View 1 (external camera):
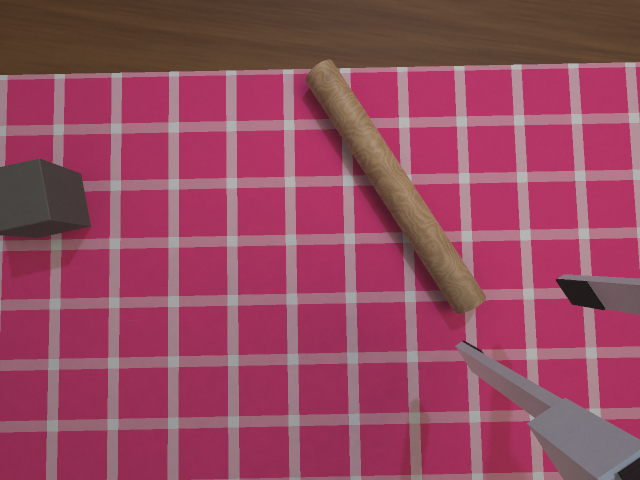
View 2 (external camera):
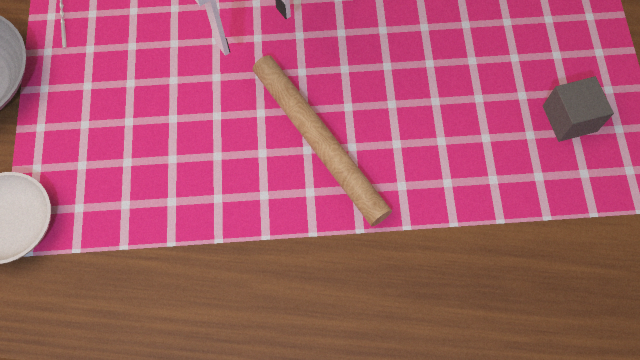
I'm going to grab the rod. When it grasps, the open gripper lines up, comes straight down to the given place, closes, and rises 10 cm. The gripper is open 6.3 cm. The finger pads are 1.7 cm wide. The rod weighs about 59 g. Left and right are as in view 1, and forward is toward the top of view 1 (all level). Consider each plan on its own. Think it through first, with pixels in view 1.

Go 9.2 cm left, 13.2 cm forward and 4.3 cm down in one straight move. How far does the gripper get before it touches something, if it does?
Path of the gripper's tip: [517, 322] to [349, 123]
Height above the table: 6.9 cm to 2.6 cm
Nothing is in the way.
Answer: All the way

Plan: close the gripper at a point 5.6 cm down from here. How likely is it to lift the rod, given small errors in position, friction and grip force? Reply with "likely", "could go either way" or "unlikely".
Open fingertips: [438, 332] and [510, 285]
Their height above the table: 1.3 cm
Way in: clear.
The fingers overlap it by 1.2 cm from their tips.
Width at the pads: 2.3 cm
Once gripped, the pads press on it about 5° from head-on.
Weight: about 59 g
Center of mass: [393, 186], 10.2 cm horizontally from the middle of where it's gripped
The pads can hold that.
Answer: likely
